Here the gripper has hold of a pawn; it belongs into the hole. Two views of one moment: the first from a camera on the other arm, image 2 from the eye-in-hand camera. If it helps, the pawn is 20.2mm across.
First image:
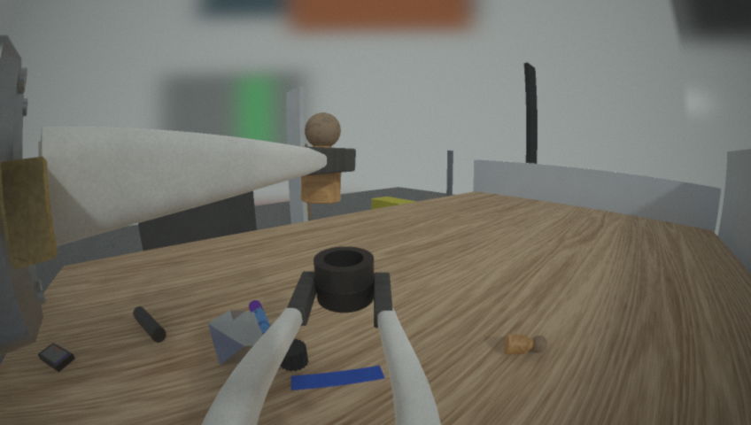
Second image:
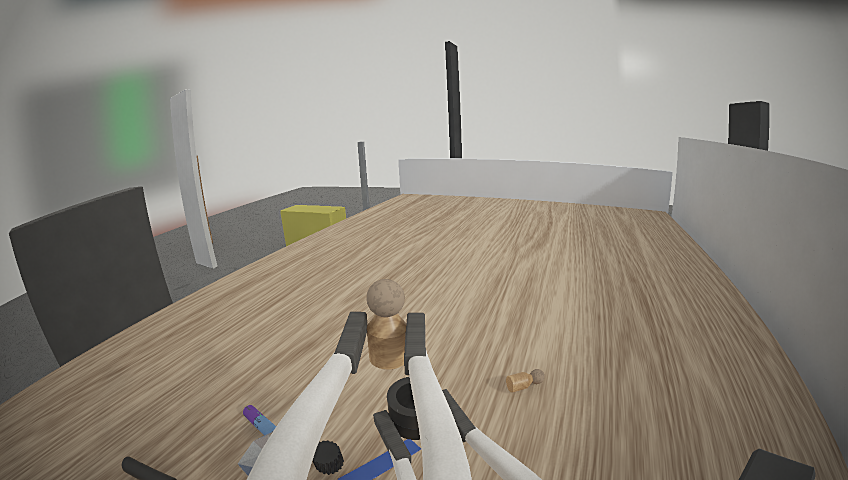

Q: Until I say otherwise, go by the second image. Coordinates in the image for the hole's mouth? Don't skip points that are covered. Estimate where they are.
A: [414, 395]

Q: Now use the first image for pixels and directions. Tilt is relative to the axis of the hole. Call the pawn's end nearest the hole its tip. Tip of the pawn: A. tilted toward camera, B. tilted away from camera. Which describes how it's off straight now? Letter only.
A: A

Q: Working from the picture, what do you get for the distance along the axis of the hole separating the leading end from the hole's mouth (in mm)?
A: 29.4

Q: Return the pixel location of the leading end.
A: [320, 200]

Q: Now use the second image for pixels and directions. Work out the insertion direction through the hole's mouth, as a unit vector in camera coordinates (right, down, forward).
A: [0.01, 0.93, 0.38]

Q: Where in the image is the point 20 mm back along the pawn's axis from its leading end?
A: [387, 325]

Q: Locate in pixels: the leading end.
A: [388, 358]

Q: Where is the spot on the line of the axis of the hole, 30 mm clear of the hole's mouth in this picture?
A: [412, 357]

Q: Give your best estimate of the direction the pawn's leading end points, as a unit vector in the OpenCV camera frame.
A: [0.00, 0.96, 0.29]

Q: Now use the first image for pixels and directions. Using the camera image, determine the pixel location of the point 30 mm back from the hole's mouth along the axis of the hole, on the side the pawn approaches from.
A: [341, 201]

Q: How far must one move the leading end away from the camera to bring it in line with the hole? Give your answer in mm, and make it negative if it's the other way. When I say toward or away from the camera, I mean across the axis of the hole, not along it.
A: -6.9

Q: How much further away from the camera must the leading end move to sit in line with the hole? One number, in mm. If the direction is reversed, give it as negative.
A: -6.9

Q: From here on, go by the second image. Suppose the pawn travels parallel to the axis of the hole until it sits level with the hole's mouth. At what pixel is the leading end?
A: [392, 395]

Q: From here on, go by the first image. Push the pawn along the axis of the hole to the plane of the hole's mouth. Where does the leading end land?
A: [323, 253]

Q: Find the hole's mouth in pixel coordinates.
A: [343, 258]

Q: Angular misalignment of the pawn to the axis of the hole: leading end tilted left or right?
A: Left

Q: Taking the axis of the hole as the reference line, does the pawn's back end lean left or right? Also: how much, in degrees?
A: 3° right
